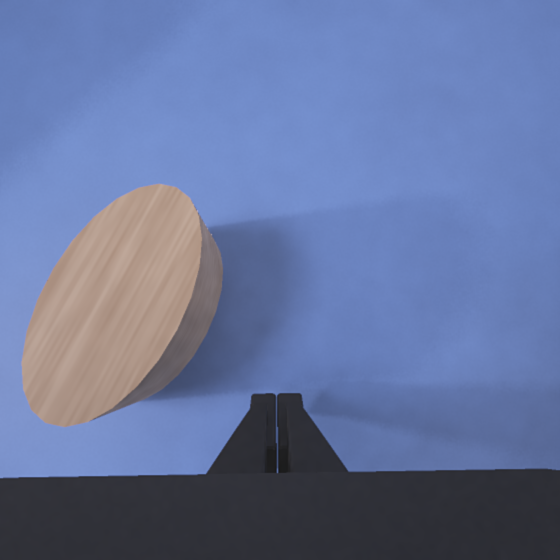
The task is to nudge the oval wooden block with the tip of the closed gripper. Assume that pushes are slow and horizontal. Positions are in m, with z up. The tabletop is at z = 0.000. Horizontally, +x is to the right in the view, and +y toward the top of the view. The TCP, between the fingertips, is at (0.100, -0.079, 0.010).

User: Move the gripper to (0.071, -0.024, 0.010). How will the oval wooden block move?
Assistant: It slides, and turns counterclockwise by about 35° (seen from above).

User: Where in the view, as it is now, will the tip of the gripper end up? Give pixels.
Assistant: (192, 239)

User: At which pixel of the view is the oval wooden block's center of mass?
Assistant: (142, 306)

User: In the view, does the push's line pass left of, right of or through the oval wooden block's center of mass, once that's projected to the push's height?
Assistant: Right of it

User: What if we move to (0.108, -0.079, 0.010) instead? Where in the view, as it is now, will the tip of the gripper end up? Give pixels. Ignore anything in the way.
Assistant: (302, 407)
